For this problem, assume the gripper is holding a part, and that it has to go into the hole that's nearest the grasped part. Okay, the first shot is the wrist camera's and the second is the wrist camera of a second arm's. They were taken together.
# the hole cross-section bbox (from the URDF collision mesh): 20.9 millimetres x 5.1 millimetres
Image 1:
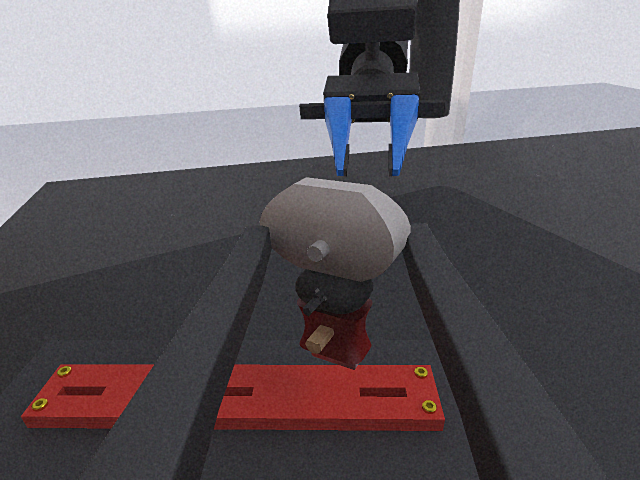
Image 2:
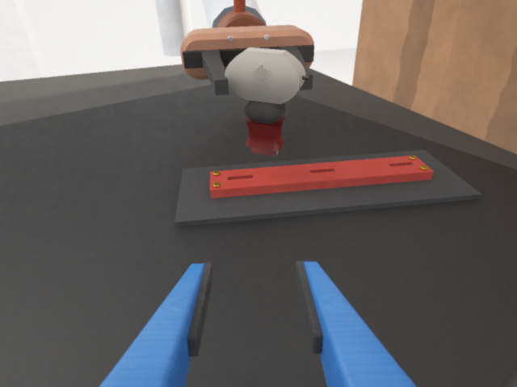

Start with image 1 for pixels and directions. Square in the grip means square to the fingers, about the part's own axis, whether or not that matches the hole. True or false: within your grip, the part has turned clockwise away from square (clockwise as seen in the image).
True
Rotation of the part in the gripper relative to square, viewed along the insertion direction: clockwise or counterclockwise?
Clockwise
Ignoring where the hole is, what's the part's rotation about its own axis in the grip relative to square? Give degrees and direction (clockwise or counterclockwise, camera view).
26° clockwise
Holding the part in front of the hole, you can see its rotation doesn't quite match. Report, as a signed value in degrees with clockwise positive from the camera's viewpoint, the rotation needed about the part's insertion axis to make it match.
-26 degrees
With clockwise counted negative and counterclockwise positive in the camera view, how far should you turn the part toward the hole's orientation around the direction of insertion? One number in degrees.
+26°
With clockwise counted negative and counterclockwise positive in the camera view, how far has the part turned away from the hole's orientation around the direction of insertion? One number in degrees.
-26°
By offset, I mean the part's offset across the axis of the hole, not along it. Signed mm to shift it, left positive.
-21 mm
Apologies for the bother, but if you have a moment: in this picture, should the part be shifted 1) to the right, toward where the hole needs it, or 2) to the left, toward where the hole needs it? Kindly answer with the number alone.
1
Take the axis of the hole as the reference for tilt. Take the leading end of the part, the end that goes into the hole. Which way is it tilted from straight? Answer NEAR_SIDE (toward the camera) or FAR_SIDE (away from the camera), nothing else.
NEAR_SIDE
